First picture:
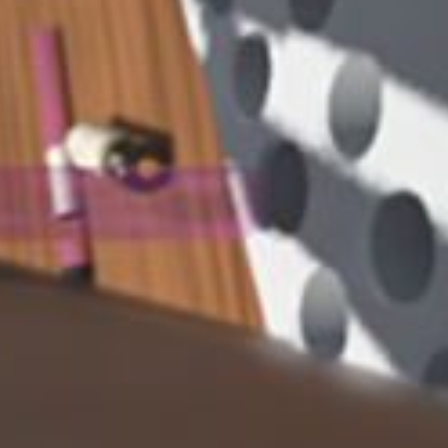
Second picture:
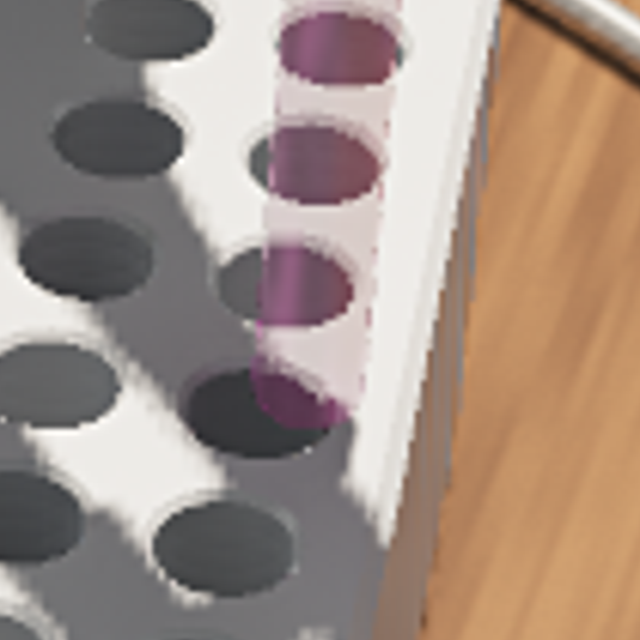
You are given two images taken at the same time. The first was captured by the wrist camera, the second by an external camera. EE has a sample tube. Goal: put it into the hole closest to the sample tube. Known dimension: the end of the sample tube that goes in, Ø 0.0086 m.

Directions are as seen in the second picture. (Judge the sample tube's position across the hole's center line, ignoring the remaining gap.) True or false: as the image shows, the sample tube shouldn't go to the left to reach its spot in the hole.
False
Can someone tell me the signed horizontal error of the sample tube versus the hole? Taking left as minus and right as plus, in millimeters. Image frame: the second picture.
+3.9 mm
